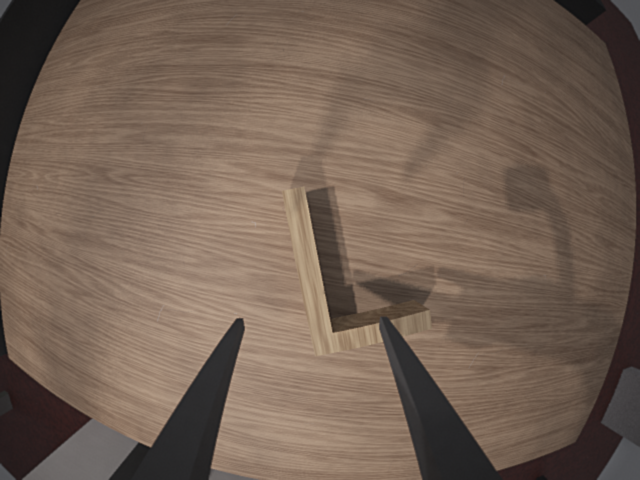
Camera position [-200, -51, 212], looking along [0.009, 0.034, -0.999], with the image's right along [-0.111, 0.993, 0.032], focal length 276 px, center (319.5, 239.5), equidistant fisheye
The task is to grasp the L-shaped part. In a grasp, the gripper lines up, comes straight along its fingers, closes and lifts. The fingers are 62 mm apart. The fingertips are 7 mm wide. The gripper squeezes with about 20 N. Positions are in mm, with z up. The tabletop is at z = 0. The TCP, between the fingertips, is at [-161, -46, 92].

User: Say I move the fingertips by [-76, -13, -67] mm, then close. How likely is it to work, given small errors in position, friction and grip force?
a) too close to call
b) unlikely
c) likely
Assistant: a
